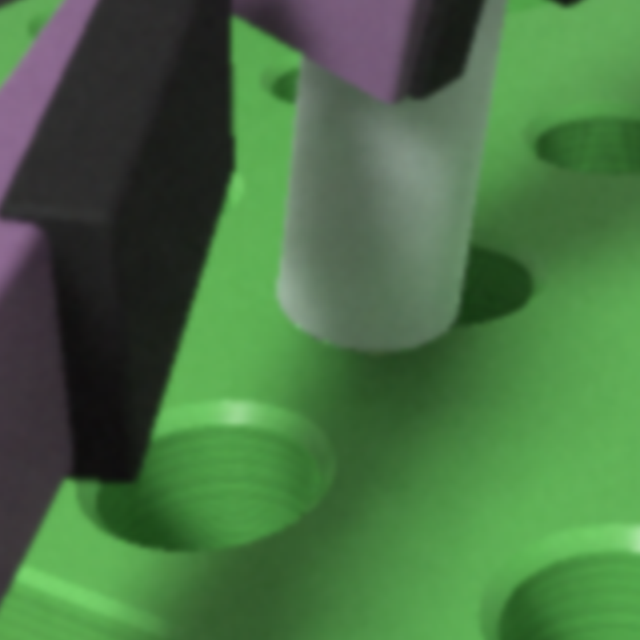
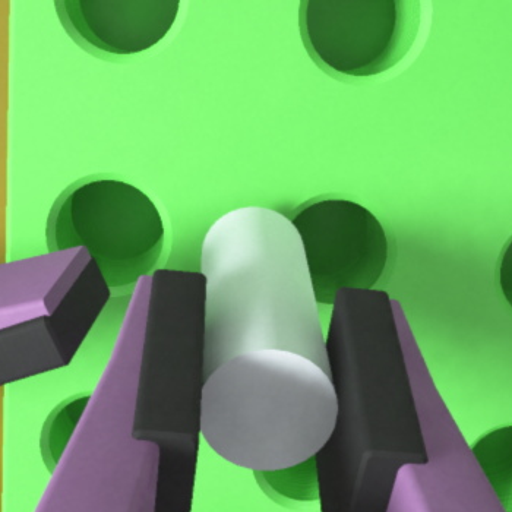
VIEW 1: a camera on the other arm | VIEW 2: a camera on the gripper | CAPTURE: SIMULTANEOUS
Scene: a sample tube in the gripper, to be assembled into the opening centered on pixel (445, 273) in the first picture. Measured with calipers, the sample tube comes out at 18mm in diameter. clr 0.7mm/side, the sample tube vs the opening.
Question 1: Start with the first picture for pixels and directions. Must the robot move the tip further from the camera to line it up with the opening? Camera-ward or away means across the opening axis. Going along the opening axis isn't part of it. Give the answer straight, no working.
Yes
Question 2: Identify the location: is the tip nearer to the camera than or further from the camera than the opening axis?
Nearer
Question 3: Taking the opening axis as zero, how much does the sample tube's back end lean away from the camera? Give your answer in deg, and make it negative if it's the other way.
-5
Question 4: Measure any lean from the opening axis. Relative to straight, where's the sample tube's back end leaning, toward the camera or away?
It's leaning toward the camera.
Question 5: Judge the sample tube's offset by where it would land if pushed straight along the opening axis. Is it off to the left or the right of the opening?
left
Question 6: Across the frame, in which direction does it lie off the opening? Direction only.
left
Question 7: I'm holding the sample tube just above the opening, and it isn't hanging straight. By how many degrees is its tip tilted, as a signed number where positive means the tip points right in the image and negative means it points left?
-8°
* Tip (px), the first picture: [368, 304]
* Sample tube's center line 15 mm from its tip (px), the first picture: [384, 177]
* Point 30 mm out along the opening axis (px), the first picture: [440, 15]
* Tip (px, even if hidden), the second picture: [252, 253]
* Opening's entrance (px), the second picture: [335, 254]
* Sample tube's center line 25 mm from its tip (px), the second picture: [258, 315]
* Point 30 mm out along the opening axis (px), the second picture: [361, 297]
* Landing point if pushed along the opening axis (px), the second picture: [251, 248]
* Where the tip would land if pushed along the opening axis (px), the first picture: [369, 339]
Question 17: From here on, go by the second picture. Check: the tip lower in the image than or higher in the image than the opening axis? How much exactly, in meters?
0.0011 m higher
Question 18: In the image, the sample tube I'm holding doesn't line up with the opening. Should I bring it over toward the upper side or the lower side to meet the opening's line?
lower
